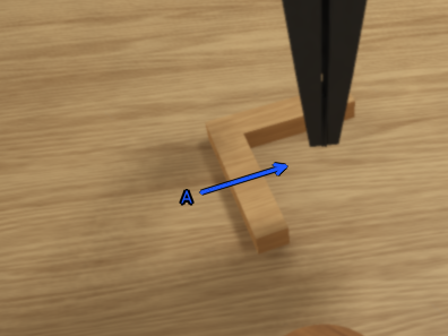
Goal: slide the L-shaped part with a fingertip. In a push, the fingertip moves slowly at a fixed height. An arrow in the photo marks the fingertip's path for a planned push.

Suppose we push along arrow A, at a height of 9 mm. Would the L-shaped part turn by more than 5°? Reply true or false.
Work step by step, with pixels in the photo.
The push goes from (201, 192) to (284, 166).
In the photo, it goes mostly right.
The center of mass is at (268, 150).
The push's line passes below the center of mass.
Pushing right, below the center of mass, turns it counterclockwise.
Answer: true
